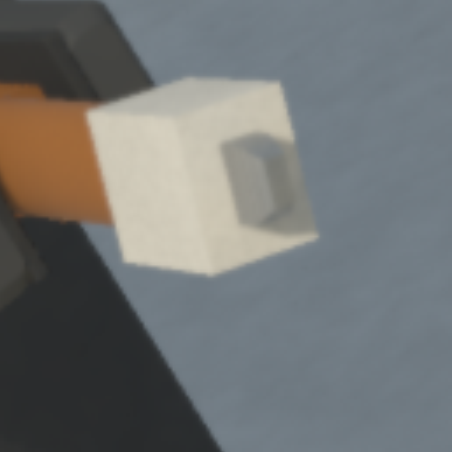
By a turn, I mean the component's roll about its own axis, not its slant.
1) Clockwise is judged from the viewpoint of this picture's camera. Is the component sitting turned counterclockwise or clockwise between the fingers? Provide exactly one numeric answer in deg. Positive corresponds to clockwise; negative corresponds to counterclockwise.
18
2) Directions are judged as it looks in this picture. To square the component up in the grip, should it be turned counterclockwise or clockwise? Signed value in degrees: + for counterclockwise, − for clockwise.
18
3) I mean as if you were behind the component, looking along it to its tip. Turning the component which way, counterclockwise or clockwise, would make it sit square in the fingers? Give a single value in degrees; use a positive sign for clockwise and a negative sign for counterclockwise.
18
